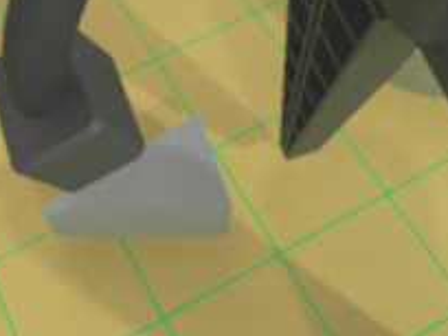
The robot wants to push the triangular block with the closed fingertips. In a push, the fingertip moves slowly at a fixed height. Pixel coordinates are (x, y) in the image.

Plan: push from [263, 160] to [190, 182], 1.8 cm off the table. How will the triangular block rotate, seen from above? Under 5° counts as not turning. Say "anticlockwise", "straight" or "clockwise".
straight
